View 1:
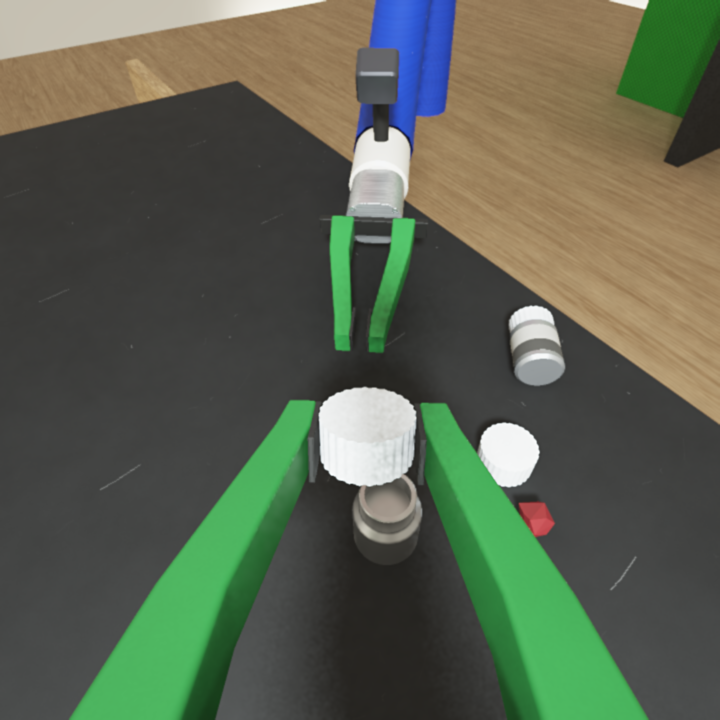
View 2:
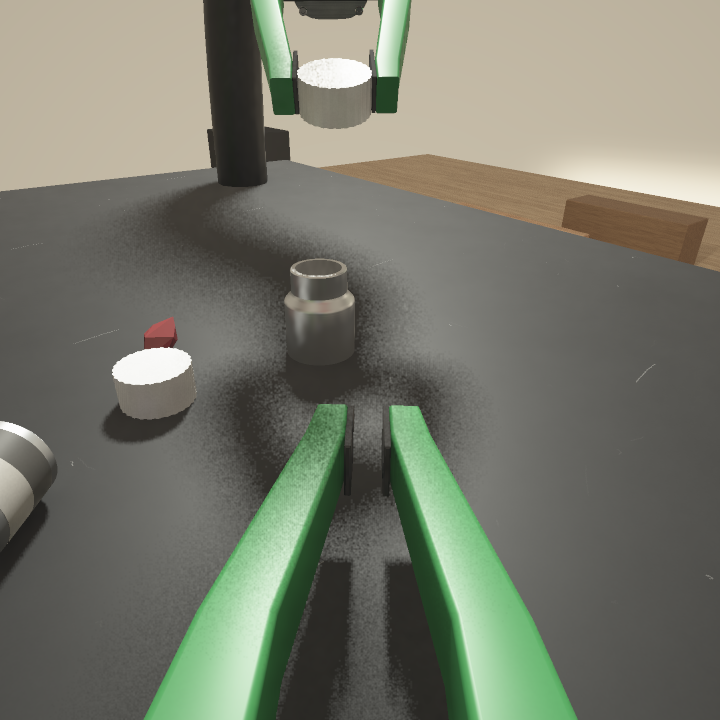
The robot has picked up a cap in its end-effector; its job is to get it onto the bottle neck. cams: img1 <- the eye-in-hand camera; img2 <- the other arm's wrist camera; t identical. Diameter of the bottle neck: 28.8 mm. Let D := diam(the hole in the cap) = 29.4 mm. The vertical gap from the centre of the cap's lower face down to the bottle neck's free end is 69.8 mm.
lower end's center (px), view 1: (366, 453)
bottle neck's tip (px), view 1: (387, 494)
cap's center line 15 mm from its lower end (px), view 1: (367, 419)
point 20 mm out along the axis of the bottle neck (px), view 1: (389, 474)
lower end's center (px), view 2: (335, 112)
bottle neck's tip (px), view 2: (318, 267)
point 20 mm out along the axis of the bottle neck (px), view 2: (317, 228)
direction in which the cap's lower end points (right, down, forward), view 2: [-0.01, 0.66, 0.75]
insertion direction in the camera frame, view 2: [-0.01, 0.88, 0.48]
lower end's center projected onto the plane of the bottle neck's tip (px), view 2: (337, 255)
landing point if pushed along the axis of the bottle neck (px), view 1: (367, 531)
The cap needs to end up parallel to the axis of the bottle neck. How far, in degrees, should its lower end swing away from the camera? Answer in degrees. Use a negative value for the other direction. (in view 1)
20
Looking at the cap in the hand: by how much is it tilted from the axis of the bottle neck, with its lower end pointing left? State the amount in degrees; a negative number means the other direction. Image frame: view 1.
0
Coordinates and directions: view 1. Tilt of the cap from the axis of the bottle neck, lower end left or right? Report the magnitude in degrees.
0°
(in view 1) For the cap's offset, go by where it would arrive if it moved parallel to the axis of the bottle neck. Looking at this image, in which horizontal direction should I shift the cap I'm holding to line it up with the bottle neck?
To the right.
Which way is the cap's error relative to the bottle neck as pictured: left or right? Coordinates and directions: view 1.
Left
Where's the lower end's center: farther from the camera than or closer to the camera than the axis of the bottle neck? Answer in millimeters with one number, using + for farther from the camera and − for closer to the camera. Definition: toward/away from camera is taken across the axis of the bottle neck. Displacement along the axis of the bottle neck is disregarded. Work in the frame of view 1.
-19
